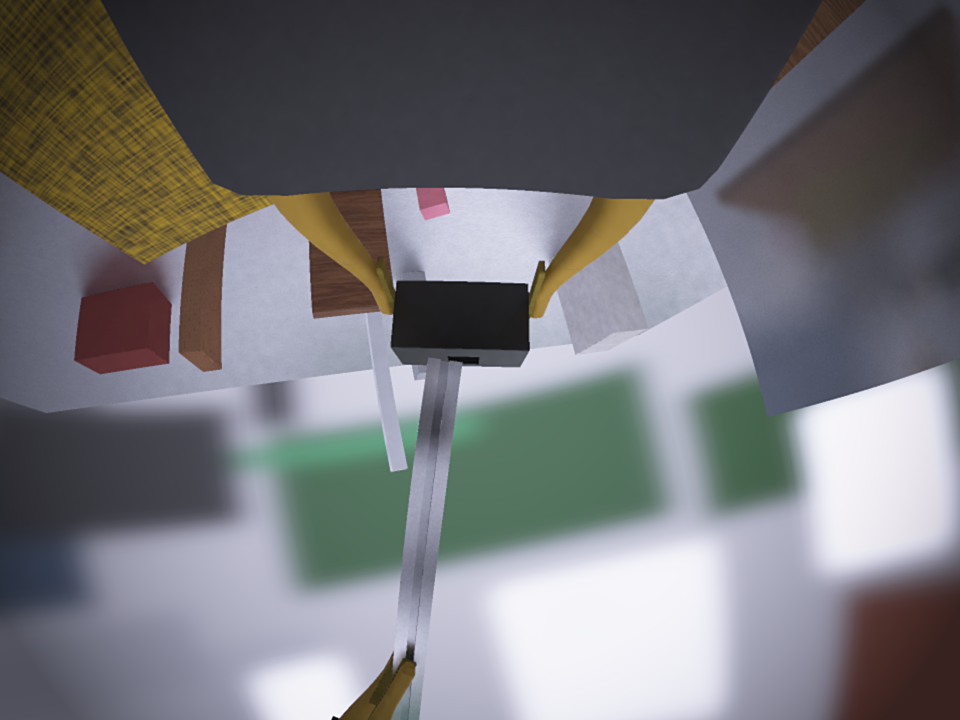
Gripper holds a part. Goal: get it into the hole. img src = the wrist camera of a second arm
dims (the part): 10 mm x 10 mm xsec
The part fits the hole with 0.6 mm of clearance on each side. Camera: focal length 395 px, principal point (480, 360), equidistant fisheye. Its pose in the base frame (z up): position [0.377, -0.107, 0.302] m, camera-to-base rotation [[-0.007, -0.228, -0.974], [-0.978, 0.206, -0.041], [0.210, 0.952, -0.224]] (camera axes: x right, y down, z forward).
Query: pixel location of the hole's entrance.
(463, 360)
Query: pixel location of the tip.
(444, 362)
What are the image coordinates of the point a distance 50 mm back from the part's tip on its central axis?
(422, 527)
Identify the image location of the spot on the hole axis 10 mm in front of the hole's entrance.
(462, 387)
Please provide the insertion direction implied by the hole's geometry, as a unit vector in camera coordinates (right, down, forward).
[0.02, -0.97, 0.24]
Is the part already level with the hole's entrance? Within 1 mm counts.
no
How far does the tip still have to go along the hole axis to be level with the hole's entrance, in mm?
6.4 mm
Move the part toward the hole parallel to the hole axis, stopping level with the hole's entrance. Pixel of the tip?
(445, 342)
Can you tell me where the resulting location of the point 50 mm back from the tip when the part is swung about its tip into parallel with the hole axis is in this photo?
(439, 531)
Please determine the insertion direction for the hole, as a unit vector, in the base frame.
[-0.01, -0.23, -0.97]
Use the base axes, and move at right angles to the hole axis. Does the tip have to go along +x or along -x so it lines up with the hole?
-x
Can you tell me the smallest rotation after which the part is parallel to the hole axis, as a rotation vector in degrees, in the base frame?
[6, 3, -1]
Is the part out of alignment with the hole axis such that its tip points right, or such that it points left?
right
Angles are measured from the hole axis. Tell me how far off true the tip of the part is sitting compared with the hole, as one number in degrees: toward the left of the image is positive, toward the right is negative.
-6°
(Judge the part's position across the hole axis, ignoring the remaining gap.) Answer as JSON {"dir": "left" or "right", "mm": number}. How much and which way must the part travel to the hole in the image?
{"dir": "right", "mm": 6.3}
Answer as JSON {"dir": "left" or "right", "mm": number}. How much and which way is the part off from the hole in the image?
{"dir": "left", "mm": 6.3}
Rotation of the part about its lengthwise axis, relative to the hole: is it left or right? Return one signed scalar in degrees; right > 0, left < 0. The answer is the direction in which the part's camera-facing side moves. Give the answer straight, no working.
+8
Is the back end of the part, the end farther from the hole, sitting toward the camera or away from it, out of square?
Away from it
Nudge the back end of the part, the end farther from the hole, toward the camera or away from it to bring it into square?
Toward the camera
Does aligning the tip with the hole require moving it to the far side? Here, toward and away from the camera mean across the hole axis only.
yes
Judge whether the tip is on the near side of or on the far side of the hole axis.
near side
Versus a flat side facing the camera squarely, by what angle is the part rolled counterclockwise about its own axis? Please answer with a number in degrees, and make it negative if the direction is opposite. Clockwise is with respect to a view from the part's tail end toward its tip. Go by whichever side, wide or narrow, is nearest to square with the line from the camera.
-3
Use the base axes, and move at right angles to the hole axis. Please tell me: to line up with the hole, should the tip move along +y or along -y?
-y
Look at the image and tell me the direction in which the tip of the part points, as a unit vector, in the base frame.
[0.05, -0.33, -0.94]
